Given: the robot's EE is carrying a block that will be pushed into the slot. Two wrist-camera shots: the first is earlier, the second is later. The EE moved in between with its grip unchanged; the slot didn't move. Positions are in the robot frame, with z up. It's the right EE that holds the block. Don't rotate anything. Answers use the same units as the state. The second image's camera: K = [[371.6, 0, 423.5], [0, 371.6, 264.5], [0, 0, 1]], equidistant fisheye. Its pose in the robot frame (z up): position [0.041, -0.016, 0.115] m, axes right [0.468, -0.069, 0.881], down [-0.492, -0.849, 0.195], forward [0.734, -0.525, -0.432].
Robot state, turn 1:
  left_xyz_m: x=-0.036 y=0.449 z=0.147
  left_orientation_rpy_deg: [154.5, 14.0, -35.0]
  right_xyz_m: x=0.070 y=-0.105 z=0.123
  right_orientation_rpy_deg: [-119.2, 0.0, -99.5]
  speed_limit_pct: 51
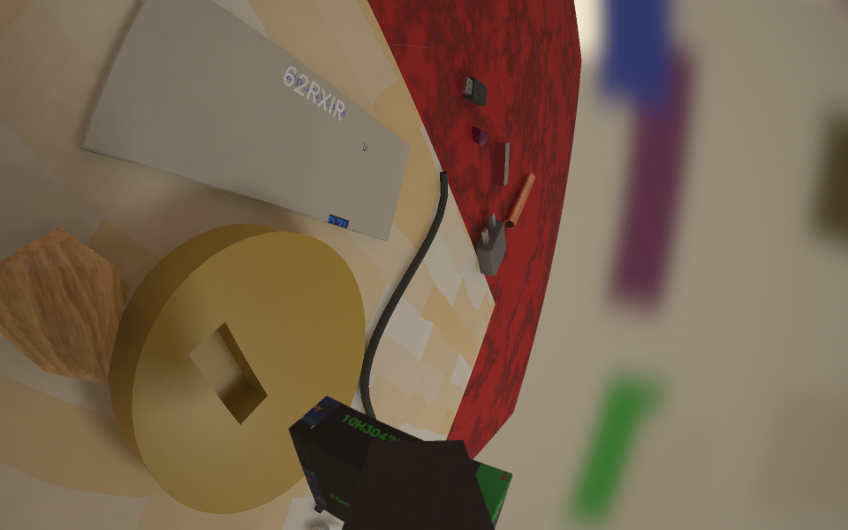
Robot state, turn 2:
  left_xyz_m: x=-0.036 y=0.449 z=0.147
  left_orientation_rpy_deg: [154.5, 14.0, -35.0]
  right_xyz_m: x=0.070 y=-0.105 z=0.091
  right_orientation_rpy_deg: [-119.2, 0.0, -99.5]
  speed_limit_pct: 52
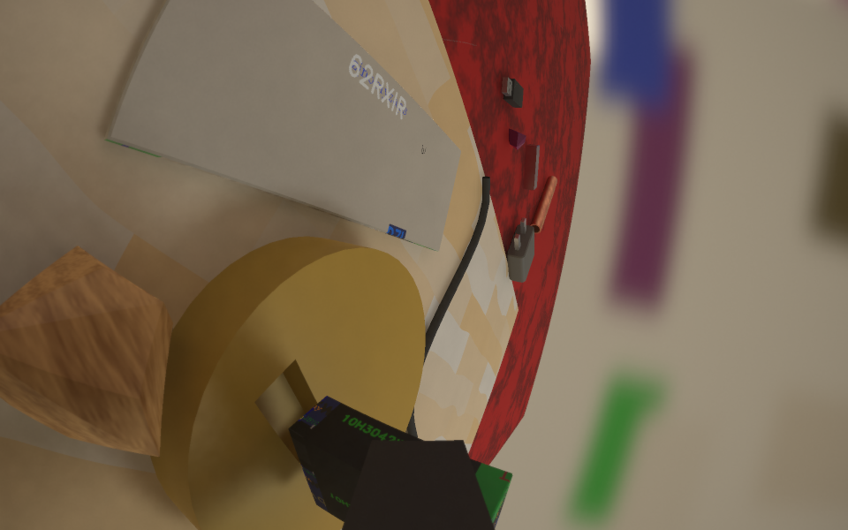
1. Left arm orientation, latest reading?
[154.5, 14.0, -35.0]
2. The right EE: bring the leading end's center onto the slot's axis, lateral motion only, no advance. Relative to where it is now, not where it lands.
x=0.004 y=0.006 z=0.000
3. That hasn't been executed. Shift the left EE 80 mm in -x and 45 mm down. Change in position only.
x=-0.080 y=0.000 z=-0.045
